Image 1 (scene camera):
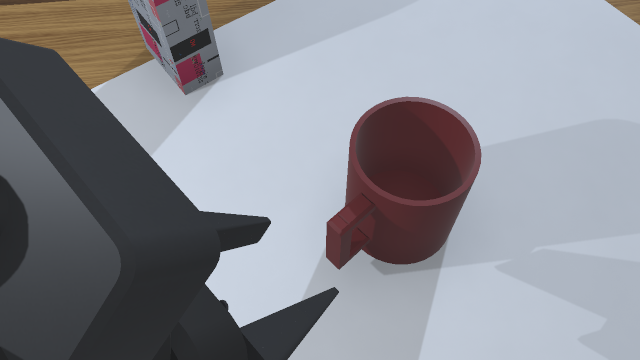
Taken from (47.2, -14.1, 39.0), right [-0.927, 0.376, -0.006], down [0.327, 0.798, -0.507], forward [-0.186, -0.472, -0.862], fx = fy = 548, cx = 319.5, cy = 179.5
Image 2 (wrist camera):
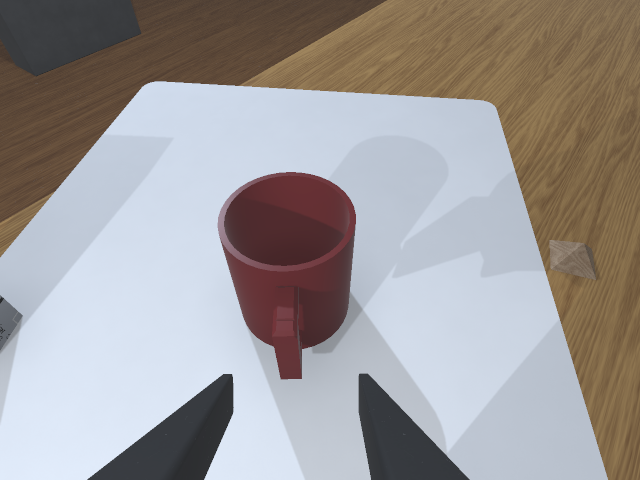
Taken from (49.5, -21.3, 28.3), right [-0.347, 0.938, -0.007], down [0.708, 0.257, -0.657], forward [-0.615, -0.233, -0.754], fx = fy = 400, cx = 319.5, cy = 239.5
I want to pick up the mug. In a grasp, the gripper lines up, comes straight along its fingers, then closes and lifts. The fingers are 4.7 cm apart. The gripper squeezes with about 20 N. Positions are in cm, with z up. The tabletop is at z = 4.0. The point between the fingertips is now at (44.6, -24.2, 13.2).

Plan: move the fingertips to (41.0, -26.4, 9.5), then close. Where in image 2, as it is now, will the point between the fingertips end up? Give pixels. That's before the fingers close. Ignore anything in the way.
(287, 338)

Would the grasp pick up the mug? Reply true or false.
true

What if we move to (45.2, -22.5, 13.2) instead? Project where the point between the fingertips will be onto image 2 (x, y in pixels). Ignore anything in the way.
(332, 425)

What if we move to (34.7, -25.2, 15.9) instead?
(351, 171)
